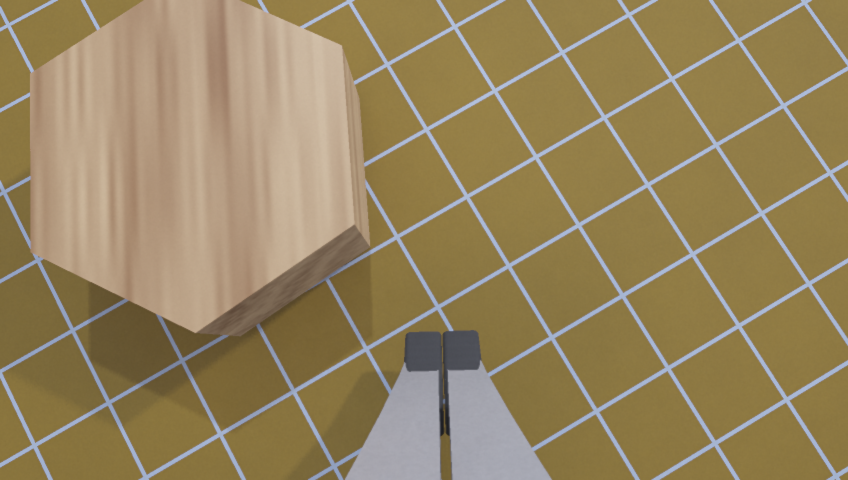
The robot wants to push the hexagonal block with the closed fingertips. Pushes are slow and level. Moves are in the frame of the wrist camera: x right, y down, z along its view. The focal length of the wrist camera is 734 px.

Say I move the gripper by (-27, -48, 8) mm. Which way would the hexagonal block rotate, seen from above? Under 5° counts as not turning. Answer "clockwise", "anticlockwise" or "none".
anticlockwise

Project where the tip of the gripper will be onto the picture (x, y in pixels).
(317, 120)
